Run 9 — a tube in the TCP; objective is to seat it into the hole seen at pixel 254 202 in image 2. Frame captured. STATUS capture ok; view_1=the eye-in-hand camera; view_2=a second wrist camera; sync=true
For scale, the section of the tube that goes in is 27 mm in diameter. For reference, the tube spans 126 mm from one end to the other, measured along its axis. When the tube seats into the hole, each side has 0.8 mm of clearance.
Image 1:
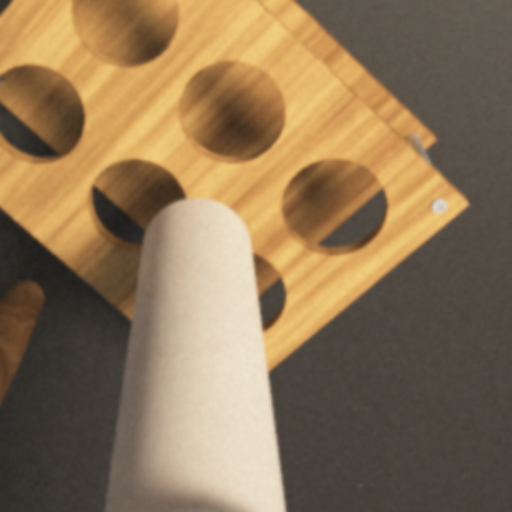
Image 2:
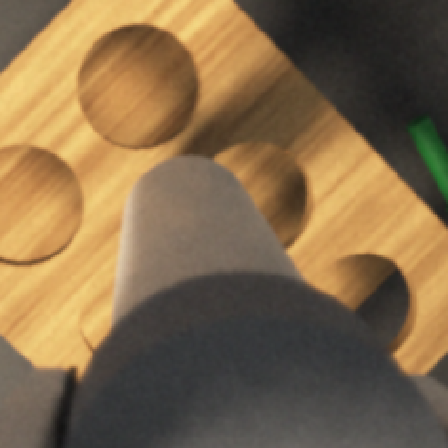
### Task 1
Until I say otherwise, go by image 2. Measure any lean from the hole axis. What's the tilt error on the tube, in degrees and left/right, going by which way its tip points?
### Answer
6° right

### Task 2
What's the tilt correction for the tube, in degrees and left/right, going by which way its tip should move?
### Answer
6° left

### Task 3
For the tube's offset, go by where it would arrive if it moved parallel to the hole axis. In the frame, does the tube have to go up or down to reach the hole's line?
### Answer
It has to go down in the frame.

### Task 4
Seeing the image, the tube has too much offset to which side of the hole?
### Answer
The left

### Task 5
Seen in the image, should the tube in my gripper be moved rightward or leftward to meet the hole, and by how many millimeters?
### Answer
Rightward, 19 mm

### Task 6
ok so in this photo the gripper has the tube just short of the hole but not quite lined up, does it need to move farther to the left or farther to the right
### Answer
farther to the right
